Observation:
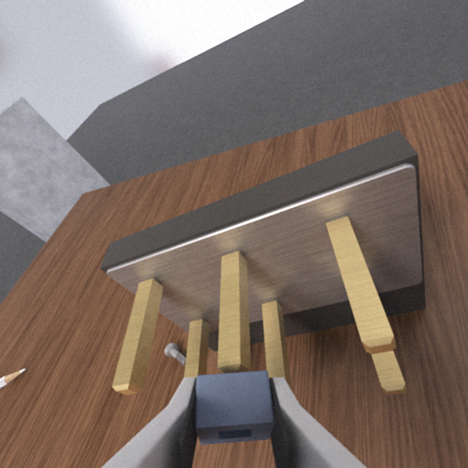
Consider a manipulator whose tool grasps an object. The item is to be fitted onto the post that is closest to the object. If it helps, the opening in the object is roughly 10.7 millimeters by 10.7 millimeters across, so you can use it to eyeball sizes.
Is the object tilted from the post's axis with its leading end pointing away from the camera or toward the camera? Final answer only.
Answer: away
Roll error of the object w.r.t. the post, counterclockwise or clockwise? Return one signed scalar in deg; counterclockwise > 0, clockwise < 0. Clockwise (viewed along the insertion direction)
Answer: -27
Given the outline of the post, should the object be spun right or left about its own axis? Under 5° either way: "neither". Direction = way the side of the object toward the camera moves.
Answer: left
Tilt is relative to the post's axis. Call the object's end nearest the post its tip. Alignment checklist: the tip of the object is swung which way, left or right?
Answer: left
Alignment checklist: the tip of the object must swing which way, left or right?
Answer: right
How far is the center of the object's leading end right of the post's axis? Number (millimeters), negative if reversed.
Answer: -1
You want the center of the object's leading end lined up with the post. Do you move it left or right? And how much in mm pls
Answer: right, 1 mm
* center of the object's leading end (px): (232, 385)
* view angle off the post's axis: 72°
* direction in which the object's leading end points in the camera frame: [-0.07, -0.70, 0.71]
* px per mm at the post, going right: 2.8
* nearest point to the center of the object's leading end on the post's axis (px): (234, 384)
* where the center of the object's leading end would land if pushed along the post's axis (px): (232, 374)
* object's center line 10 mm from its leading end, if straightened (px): (232, 417)
